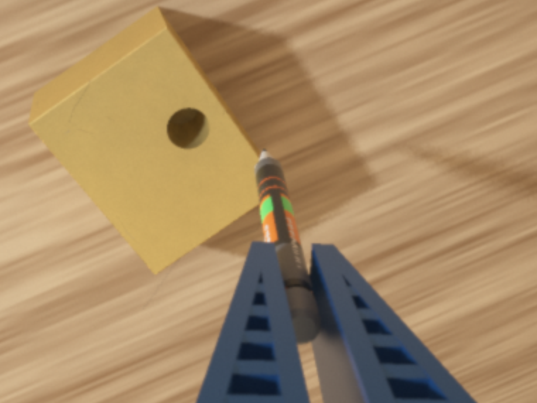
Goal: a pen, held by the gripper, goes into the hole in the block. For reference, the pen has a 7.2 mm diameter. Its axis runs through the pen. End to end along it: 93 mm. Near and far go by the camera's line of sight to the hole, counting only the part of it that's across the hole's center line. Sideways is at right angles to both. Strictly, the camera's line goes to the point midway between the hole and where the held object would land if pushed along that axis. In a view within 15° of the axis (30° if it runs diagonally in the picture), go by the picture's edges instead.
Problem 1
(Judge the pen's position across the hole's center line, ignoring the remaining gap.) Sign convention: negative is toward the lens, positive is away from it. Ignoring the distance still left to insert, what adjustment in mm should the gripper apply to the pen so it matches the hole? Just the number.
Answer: -12
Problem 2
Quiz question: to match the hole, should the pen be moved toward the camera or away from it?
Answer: Toward it
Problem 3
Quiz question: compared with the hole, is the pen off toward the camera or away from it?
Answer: Away from it
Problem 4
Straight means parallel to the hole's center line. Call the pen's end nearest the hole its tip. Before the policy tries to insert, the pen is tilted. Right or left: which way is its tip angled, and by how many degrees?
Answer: Right, 7 degrees
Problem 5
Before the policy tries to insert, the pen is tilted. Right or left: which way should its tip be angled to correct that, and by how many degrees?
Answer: Left, 7 degrees
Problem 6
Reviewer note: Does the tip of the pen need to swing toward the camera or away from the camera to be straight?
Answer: The tip needs to swing 4° toward the camera.
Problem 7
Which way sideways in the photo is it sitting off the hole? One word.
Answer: right
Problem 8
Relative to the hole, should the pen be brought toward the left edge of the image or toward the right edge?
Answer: It should be brought toward the left edge.
